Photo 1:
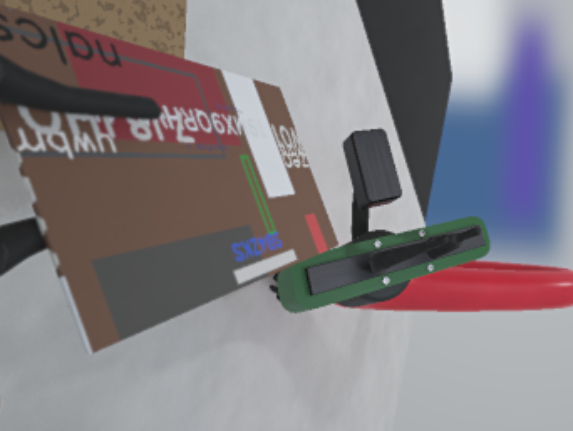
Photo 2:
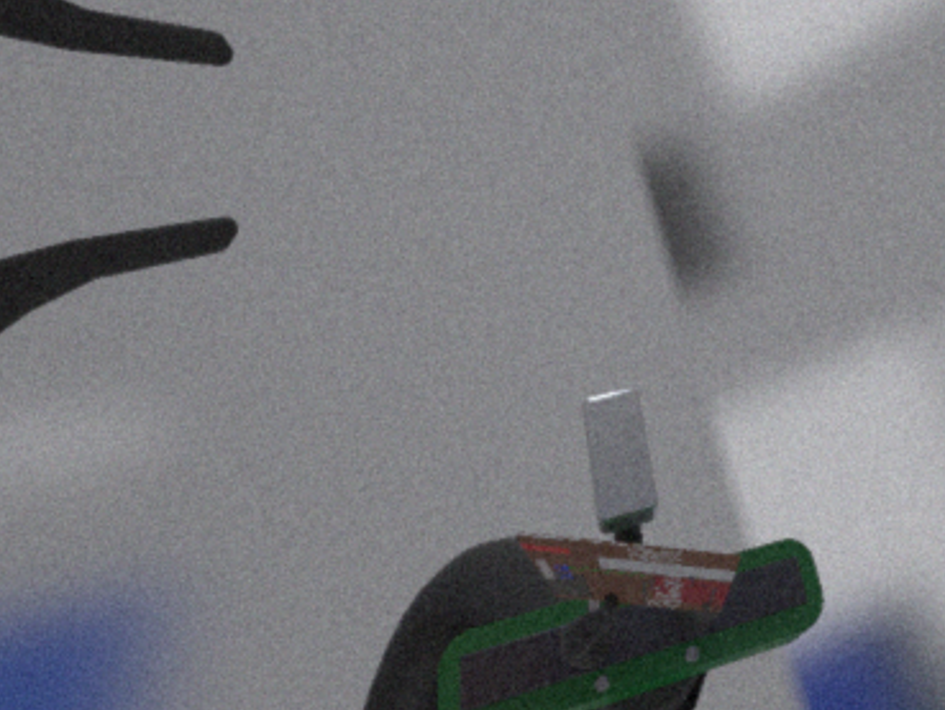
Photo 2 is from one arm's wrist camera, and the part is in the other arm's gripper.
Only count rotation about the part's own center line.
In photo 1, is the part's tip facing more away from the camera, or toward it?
away
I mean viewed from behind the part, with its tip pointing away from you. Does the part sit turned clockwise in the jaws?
no
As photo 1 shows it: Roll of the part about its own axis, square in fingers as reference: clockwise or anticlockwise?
anticlockwise
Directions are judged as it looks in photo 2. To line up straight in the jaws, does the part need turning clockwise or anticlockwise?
anticlockwise
